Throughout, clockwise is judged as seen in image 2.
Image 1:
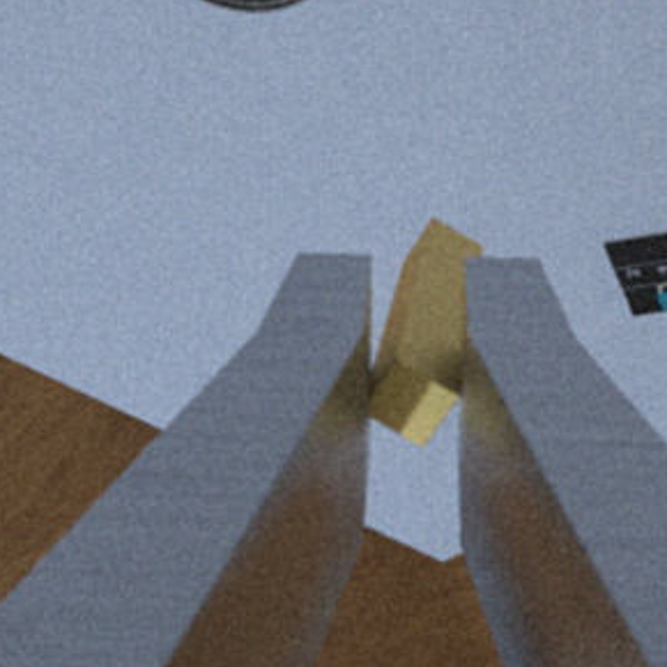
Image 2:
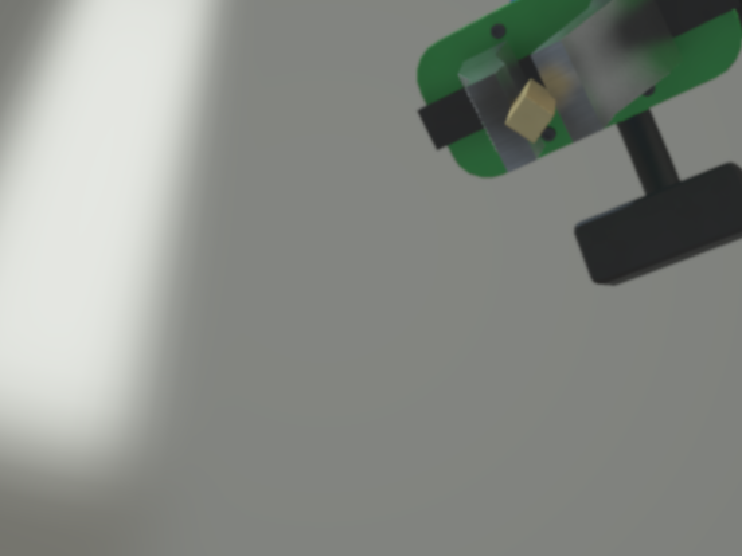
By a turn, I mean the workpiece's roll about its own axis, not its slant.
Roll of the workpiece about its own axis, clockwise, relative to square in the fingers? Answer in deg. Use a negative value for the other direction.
-29.2
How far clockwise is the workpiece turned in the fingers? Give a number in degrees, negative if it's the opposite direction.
-29.2
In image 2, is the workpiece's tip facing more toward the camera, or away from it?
toward
